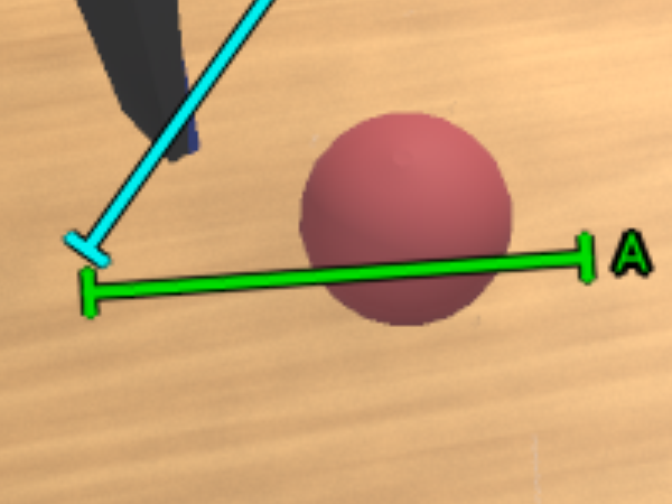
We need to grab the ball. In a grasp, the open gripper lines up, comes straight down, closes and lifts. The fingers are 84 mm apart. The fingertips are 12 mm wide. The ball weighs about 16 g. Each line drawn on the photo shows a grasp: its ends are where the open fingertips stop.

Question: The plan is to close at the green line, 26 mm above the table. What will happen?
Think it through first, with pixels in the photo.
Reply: Open fingertips: (88, 292) and (586, 257)
Way in: clear.
The fingers overlap it by 9 mm from their tips.
They meet a corner or a slope.
That's too steep for friction to hold.
Answer: It slips out as the fingers close.
